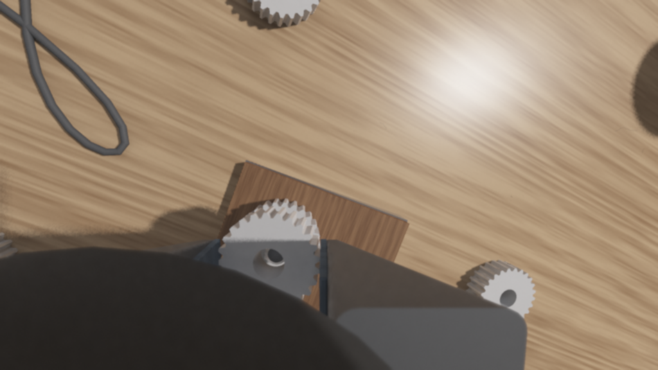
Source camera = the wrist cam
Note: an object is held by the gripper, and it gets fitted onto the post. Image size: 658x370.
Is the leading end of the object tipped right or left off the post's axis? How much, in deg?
right, 5 degrees
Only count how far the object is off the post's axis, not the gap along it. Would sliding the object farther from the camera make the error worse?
No
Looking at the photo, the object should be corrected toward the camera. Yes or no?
No
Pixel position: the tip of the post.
[276, 254]
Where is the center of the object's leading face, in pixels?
[275, 252]
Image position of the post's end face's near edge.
[278, 246]
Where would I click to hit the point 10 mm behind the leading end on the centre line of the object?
[269, 261]
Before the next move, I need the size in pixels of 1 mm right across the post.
2.8
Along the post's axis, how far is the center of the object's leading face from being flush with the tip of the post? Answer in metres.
0.0027 m
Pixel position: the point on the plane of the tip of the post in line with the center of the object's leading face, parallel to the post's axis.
[275, 250]
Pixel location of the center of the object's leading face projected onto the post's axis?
[275, 256]
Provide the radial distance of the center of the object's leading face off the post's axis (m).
0.0015 m
